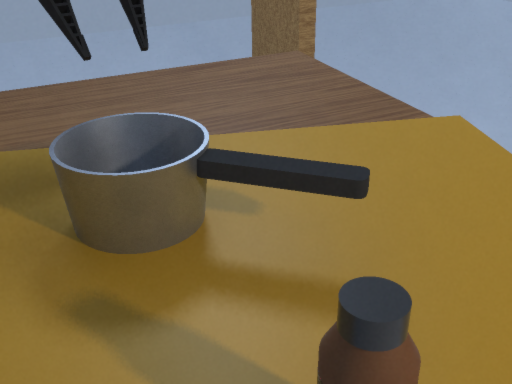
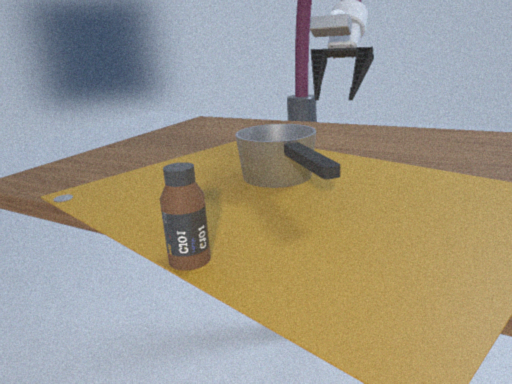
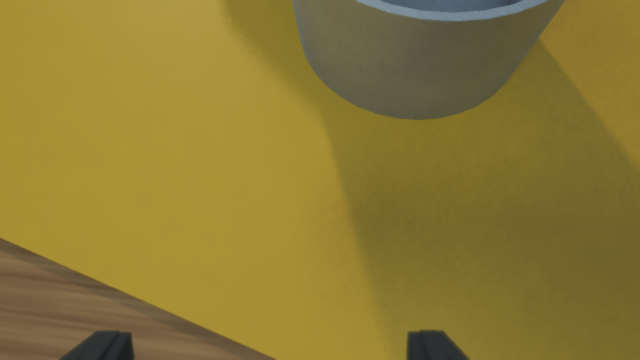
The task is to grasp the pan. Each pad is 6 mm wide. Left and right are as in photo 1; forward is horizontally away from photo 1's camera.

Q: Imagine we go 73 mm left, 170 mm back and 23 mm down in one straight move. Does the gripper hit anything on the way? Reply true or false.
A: false
